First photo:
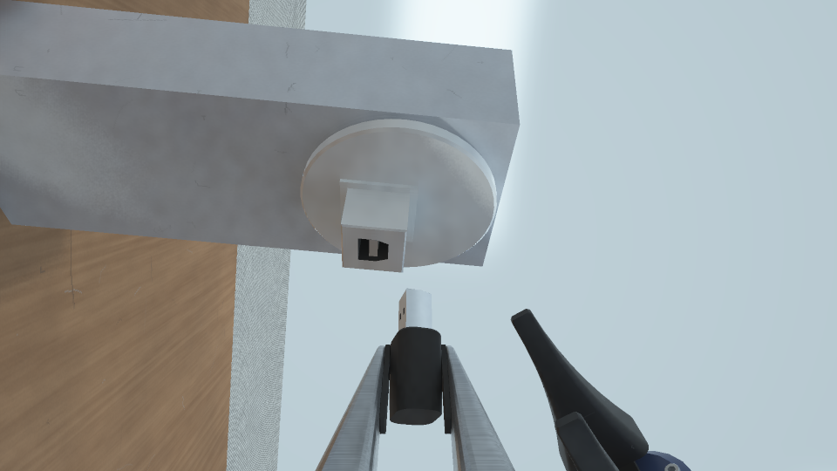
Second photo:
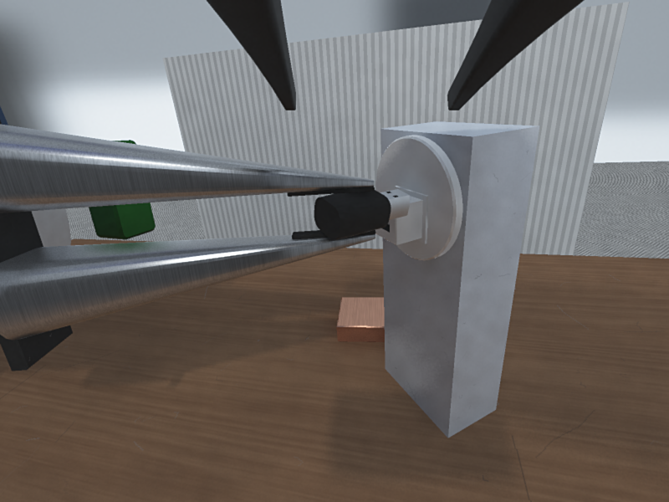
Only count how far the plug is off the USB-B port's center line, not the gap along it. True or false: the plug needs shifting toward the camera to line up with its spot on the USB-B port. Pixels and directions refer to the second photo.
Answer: False

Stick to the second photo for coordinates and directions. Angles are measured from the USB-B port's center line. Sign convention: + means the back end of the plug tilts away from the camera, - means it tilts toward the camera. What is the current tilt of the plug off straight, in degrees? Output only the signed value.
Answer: -9

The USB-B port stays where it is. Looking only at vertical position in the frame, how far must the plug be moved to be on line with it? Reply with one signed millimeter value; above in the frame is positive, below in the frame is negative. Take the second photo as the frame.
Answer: -5 mm

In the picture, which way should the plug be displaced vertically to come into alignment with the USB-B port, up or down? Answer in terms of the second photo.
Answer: Down

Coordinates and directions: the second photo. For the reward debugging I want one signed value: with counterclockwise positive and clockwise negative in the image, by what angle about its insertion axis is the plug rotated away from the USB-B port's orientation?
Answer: -12°

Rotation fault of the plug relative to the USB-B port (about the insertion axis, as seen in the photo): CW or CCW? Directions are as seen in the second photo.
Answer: CW

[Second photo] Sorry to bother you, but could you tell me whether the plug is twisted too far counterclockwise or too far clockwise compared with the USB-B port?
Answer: Clockwise
